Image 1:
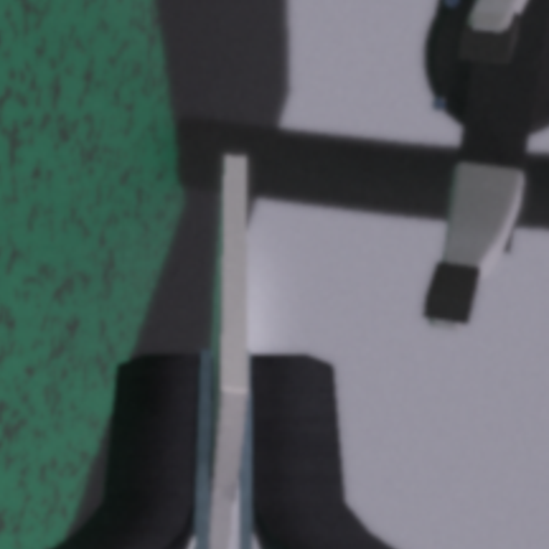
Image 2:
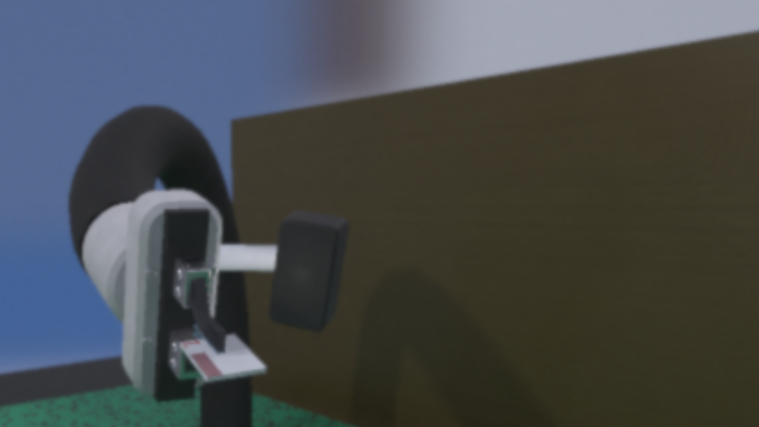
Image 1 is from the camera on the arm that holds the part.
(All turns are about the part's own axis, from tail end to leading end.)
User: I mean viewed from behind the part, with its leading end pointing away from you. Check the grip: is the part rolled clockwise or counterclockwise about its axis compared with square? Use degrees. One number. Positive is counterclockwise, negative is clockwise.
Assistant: -4
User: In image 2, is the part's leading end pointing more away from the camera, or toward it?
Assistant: Toward
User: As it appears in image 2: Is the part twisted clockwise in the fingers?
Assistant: No
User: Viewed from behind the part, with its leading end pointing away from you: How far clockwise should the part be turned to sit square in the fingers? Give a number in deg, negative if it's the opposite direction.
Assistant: -4
